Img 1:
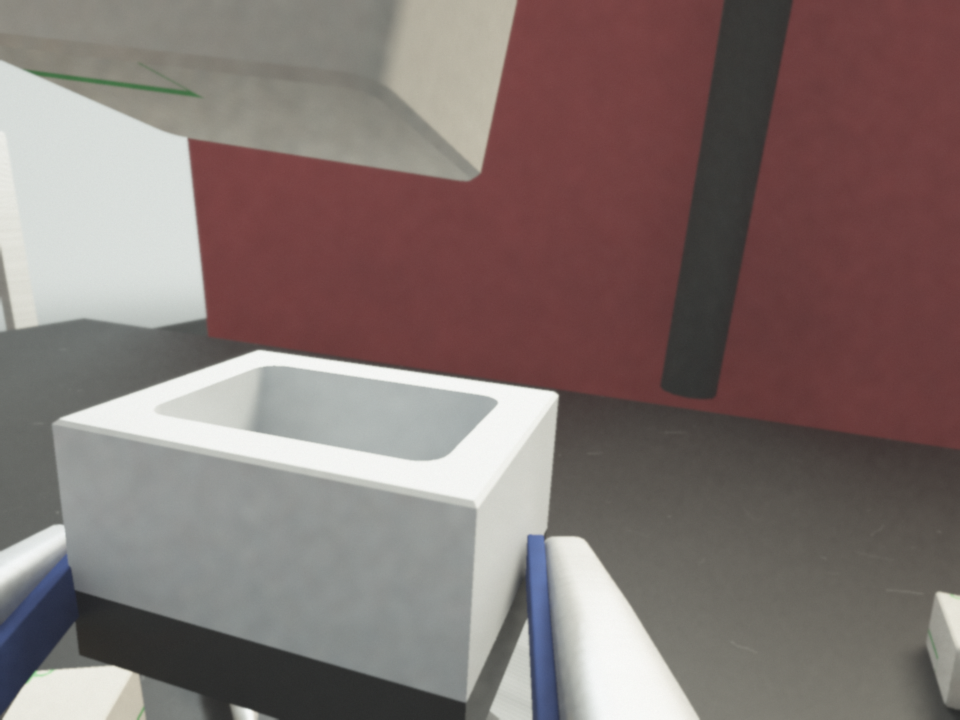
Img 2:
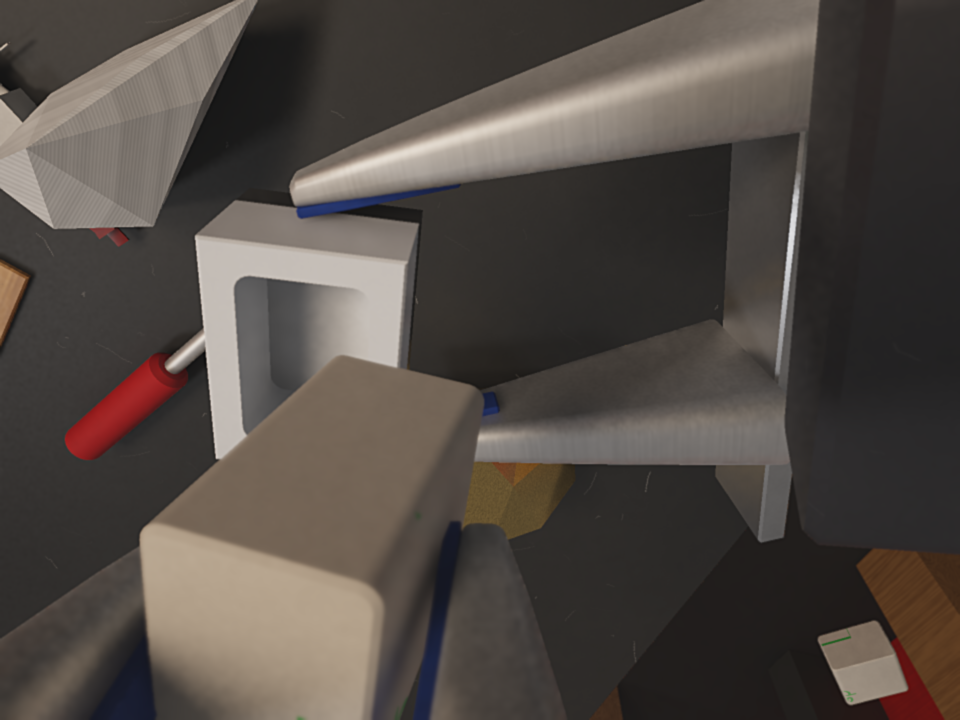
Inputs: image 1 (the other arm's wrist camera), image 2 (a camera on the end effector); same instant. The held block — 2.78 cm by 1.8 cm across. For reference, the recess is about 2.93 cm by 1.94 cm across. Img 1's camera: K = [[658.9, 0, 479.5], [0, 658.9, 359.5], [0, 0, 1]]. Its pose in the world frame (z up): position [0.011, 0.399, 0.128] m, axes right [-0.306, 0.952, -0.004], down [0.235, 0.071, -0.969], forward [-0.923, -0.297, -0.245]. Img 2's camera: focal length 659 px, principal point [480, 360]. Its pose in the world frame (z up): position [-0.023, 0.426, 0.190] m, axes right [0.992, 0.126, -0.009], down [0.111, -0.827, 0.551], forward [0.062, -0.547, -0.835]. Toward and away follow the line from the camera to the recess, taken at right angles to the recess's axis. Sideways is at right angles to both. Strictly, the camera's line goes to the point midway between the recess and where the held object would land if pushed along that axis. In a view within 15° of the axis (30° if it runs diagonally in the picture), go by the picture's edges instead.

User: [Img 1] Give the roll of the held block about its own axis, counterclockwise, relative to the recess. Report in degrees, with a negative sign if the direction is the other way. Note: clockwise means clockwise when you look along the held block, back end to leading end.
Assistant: -1

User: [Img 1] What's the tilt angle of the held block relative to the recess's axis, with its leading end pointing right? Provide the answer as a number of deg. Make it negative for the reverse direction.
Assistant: -12

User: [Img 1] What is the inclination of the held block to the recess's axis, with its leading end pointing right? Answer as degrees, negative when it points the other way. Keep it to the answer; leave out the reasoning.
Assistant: -12
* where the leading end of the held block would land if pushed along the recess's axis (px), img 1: [255, 476]
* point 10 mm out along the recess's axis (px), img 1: [335, 304]
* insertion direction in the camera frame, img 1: [-0.05, 0.97, 0.25]
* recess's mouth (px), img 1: [335, 404]
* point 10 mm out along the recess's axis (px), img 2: [285, 407]

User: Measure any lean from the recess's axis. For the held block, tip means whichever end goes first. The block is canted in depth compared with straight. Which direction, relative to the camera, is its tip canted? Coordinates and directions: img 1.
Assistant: Toward the camera
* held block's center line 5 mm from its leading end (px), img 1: [257, 40]
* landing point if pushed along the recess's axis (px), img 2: [416, 365]
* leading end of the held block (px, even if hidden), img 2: [396, 472]
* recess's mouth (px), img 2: [302, 370]
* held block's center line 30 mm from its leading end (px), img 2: [267, 679]

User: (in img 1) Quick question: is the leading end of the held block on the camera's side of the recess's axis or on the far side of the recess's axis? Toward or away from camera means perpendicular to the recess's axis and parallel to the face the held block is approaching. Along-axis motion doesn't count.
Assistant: camera's side

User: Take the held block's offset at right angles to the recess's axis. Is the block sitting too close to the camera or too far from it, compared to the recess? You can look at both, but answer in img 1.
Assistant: Too close

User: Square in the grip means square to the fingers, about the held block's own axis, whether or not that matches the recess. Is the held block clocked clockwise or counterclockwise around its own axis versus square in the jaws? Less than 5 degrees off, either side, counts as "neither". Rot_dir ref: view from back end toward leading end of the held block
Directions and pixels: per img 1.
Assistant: clockwise
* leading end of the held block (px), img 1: [242, 119]

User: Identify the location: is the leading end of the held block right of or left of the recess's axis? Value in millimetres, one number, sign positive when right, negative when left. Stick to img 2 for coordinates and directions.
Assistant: 15.9
